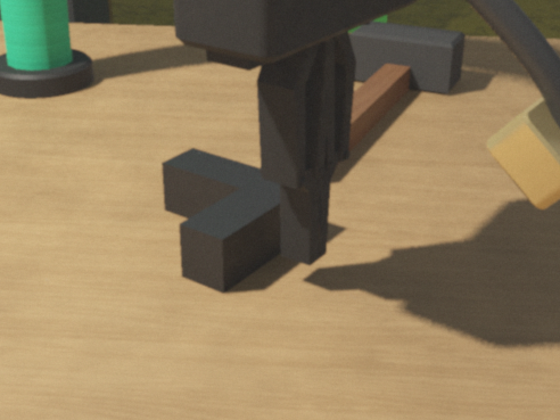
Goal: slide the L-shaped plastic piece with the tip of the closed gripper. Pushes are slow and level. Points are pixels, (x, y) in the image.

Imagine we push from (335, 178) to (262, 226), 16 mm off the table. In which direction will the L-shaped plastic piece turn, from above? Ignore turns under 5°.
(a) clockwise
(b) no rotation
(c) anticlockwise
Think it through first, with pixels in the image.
In the image, it goes mostly left.
The center of mass is at (234, 212).
The push's line passes below the center of mass.
Pushing left, below the center of mass, turns it clockwise.
Answer: a
